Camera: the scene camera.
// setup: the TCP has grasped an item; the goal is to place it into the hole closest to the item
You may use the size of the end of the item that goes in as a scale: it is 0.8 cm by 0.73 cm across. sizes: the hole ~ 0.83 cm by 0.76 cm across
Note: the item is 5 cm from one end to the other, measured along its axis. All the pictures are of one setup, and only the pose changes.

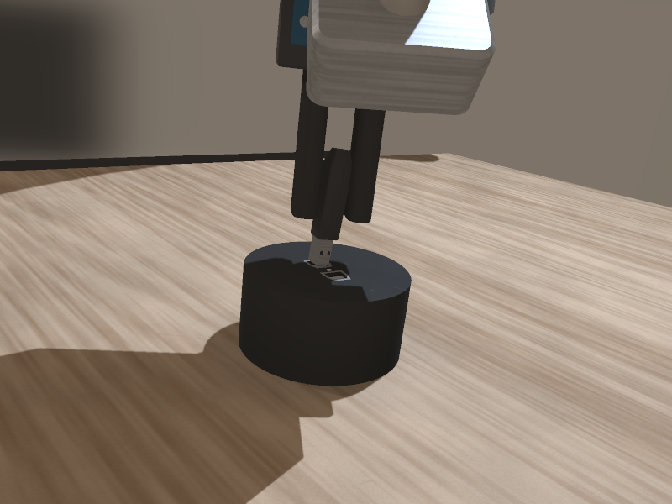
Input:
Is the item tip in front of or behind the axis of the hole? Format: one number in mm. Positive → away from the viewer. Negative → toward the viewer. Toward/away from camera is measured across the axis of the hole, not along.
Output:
0.0

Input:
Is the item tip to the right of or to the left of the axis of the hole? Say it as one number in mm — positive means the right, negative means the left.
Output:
0.1

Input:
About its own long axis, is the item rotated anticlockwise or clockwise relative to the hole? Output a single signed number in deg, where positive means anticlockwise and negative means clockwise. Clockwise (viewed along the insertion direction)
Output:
-7
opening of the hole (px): (319, 263)
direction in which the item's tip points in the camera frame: [-0.18, 0.94, 0.28]
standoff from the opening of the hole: 0.5 mm

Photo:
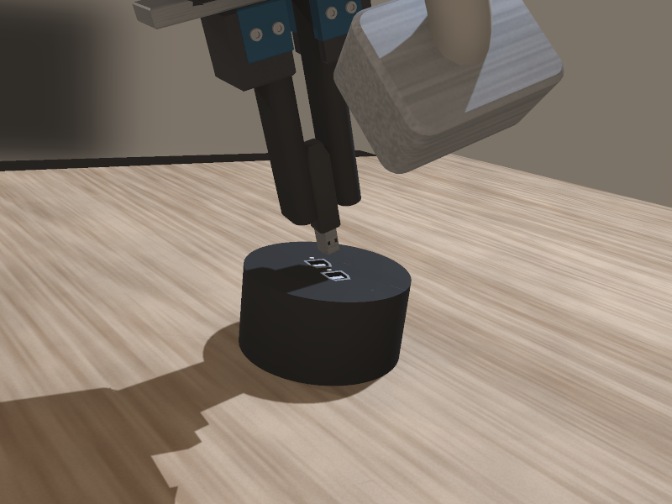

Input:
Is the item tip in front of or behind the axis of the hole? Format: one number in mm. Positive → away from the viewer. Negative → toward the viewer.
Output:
-1.0

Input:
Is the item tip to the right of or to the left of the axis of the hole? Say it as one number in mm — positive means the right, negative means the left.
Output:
4.1

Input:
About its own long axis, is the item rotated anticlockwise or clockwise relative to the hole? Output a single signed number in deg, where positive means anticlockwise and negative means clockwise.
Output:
0
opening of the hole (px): (319, 263)
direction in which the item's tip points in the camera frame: [0.14, 0.82, 0.55]
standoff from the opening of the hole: 7.5 mm

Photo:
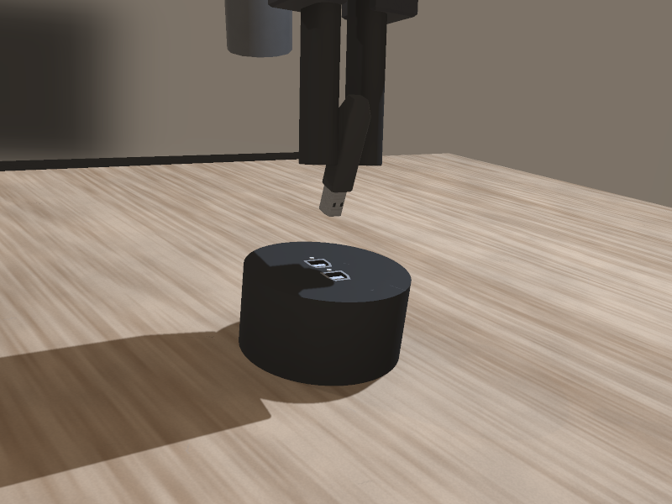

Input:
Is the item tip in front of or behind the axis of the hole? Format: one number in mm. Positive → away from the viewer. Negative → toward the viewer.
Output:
-2.6

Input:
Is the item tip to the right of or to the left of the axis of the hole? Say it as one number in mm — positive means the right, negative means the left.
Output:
2.7

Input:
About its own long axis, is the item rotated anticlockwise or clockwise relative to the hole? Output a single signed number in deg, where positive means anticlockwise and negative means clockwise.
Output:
0
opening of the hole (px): (319, 263)
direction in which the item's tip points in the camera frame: [-0.21, 0.84, 0.49]
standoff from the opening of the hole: 24.3 mm

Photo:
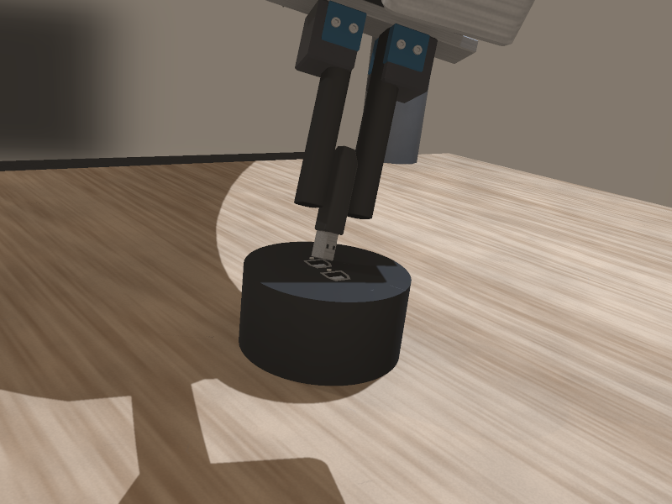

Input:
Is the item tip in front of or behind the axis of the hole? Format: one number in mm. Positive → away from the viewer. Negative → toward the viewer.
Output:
1.2

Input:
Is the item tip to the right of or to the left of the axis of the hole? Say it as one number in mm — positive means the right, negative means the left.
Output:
1.5

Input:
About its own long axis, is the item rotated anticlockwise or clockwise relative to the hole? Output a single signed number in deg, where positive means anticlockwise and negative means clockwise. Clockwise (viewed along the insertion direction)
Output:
3
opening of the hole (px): (319, 263)
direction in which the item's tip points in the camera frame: [-0.20, 0.98, -0.03]
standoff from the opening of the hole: 1.9 mm
